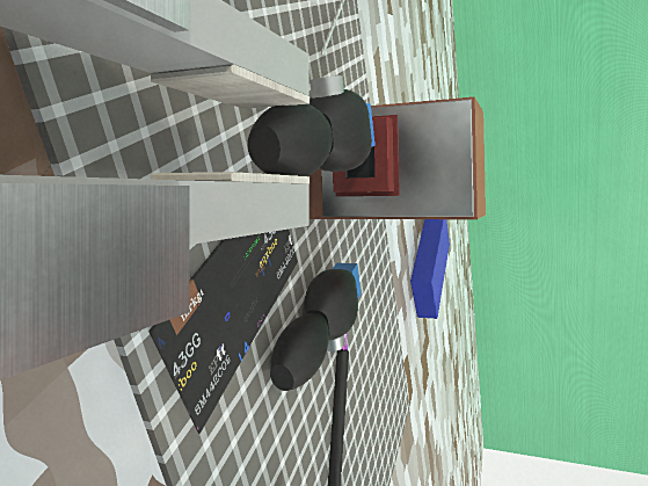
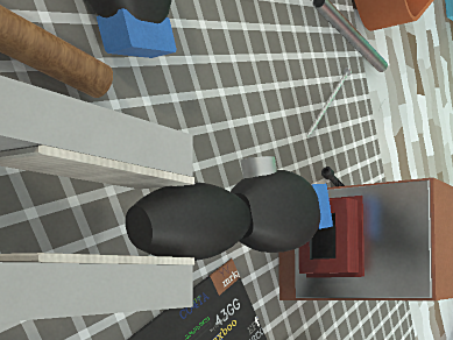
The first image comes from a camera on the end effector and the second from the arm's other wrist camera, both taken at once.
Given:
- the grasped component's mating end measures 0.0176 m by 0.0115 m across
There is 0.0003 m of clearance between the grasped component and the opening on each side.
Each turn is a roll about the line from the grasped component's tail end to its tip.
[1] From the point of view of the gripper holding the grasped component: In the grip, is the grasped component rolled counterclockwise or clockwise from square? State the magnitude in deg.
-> 3° counterclockwise
